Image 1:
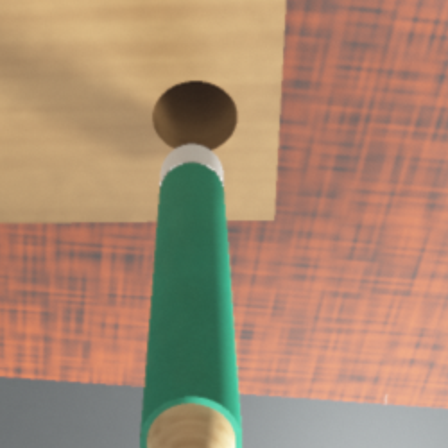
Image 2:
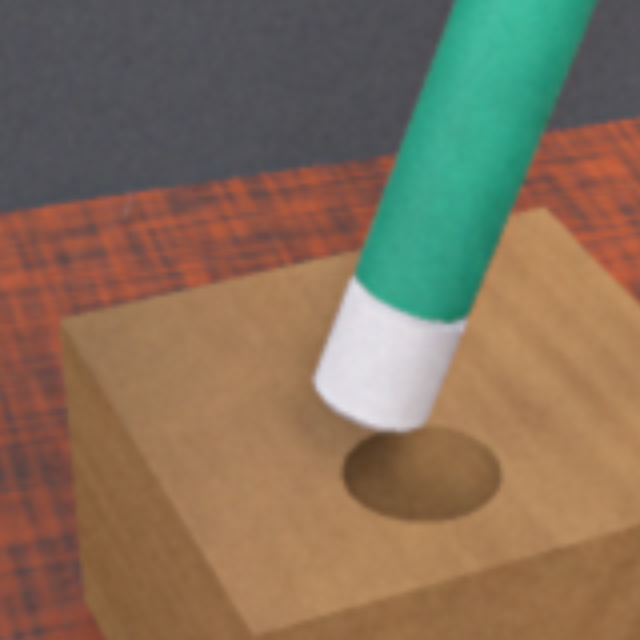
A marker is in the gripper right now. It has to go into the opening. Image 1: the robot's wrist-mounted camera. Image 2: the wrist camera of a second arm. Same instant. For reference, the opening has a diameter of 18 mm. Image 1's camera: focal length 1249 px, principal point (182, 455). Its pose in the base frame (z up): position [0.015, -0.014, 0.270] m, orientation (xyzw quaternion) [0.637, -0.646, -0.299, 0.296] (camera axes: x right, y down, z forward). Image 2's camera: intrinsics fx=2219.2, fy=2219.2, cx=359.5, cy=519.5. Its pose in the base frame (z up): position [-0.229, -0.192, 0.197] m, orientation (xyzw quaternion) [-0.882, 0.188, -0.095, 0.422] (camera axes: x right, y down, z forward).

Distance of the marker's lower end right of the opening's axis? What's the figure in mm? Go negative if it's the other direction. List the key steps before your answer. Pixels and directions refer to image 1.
Leading end at (191, 174), opening at (195, 118)
Gap along the axis ≈ 10.7 mm
Pushed straight in, it lands at (191, 143)
Its miss has a component of 3.9 px left
Scale that way ≈ 4.7 px/mm
Offset = 3.9 / 4.7 = 0.8 mm
Final answer: -0.8

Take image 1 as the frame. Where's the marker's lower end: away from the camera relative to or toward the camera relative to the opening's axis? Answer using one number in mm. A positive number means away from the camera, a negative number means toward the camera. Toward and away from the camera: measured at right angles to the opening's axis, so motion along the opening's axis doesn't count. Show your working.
Image 1: leading end at (191, 174), opening at (195, 118)
Image 2: leading end at (368, 404), opening at (421, 472)
Let g be the gap along the axis, d the offset away from image 1's camera, and s the offset to the right in image 1
s ≈ -0.8 mm
In image 1 it looks 11.3 mm out along the axis: 0.57 g + 0.82 d = 11.3
In image 2 it looks 7.2 mm out along the axis: 0.79 g - 0.28 d - 0.54 s = 7.2
Solving: g = 10.8 mm, d = 6.3 mm
Final answer: 6.3

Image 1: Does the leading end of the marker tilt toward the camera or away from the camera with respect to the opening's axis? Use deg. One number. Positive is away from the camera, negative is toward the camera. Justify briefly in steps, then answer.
If it were straight, the marker would be seen about 37° from end-on
It's seen about 16° from end-on
Its rear end leans 37 - 16 = 21° toward the camera, so its leading end points away from the camera
Final answer: 21
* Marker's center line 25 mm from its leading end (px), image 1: (191, 211)
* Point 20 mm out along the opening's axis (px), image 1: (195, 176)
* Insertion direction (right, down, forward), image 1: [0.00, -0.76, 0.65]
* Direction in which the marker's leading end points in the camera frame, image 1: [0.01, -0.49, 0.87]
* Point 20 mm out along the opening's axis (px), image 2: (426, 323)
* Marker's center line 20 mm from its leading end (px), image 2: (431, 242)
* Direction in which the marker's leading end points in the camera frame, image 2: [-0.33, 0.82, 0.47]
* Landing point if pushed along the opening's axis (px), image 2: (367, 482)
